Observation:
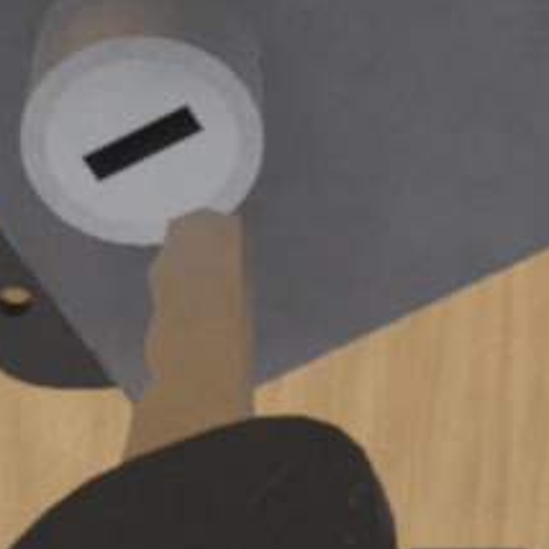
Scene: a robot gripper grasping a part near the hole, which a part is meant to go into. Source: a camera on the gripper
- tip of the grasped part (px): (190, 223)
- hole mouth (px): (142, 143)
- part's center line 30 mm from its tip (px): (182, 513)
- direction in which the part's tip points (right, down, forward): [-0.07, -0.44, 0.90]
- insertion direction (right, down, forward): [-0.07, -0.44, 0.90]
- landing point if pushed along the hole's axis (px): (193, 140)
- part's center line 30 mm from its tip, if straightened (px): (182, 513)
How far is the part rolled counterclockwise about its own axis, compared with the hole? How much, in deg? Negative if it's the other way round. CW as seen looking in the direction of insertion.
-5.9
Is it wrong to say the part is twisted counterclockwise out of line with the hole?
Yes
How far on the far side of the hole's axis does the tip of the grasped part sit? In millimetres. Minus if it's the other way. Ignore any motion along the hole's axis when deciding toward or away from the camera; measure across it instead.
0
